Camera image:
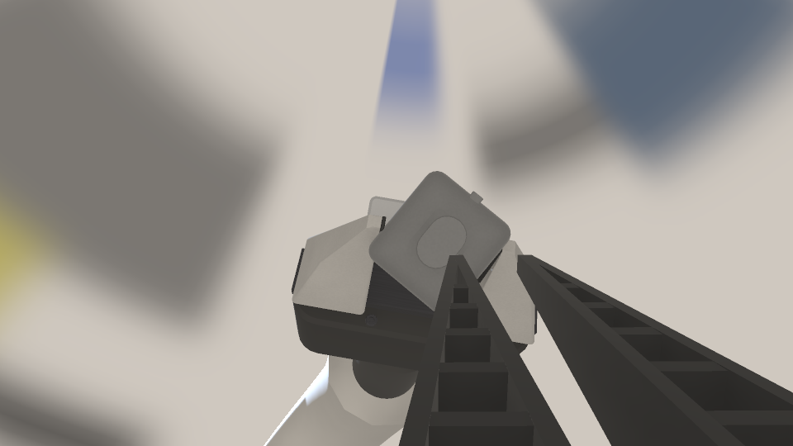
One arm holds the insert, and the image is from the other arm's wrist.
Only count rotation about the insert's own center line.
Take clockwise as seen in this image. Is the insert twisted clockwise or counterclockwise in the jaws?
Clockwise

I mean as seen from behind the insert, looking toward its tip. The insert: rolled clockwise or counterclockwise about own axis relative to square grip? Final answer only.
Counterclockwise
